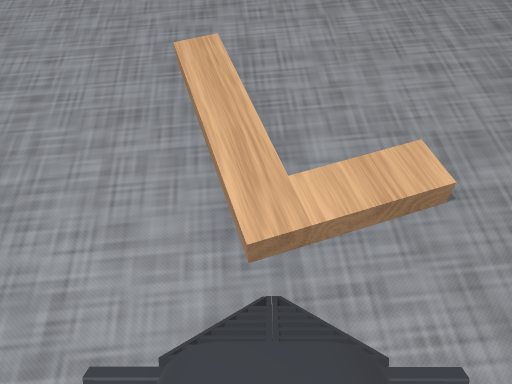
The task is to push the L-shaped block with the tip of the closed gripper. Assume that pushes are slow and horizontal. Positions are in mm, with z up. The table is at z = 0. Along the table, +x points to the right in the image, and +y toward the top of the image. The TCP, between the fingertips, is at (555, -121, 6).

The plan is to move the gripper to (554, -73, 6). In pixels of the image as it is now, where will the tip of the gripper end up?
(268, 212)

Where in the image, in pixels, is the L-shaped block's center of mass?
(268, 144)

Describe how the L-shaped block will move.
It slides along with almost no turn.
